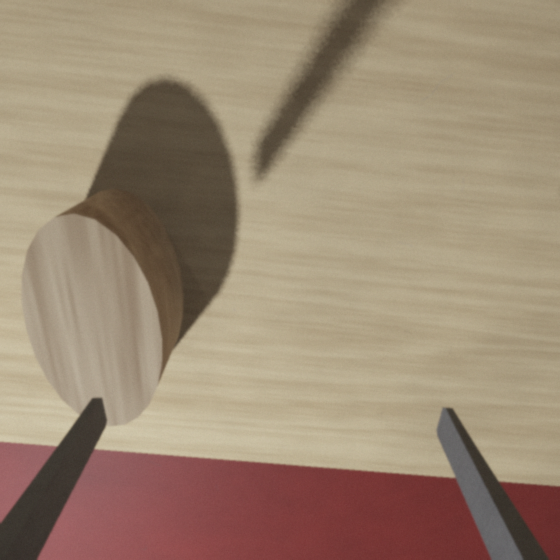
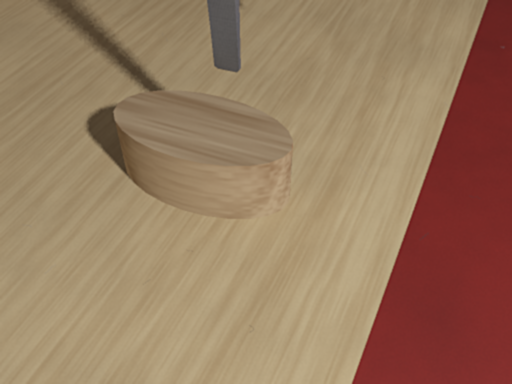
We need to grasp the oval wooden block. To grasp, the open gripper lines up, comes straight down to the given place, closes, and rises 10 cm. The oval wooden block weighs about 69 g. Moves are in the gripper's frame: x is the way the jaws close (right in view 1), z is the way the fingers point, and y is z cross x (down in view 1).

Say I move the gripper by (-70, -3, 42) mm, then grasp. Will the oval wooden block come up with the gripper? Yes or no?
Yes
